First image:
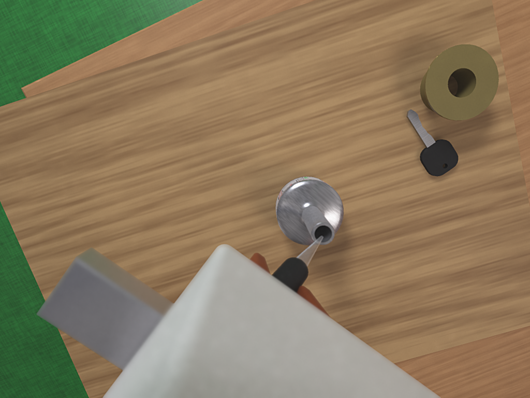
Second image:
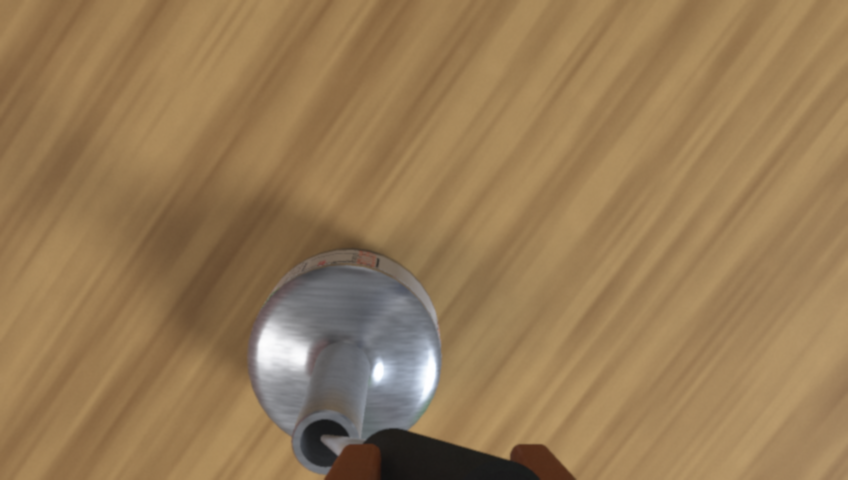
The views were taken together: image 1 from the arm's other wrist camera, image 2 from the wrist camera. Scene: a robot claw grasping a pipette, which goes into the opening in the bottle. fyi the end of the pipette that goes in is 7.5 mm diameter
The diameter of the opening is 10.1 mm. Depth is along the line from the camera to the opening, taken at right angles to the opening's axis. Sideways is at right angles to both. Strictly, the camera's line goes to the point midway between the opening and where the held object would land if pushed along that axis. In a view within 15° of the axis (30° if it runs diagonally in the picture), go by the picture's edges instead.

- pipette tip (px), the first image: [321, 237]
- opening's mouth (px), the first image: [323, 233]
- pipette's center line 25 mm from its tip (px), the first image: [310, 251]
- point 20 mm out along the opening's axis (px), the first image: [329, 244]
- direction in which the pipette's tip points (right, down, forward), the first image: [0.39, -0.19, 0.90]
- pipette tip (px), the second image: [324, 438]
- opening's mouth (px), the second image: [325, 443]
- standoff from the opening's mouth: 1.9 mm
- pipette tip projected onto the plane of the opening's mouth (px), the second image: [325, 435]
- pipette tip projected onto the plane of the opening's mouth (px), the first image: [321, 236]
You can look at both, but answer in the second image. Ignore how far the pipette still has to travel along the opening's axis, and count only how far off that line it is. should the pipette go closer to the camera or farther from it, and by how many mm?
farther from the camera, 1.7 mm
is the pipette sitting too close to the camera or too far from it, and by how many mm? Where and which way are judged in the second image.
too close to the camera, 1.7 mm
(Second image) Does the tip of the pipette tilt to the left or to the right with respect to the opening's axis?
left
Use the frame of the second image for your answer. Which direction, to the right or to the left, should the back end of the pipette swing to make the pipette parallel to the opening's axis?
left
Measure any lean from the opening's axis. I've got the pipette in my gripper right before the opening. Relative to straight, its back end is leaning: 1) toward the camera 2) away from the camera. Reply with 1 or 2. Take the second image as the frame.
1
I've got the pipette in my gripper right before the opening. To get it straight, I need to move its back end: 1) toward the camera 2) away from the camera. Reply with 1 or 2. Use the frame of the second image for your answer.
2
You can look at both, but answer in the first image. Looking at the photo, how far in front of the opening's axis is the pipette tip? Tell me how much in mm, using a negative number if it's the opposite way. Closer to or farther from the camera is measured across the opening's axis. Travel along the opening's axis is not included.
-0.6
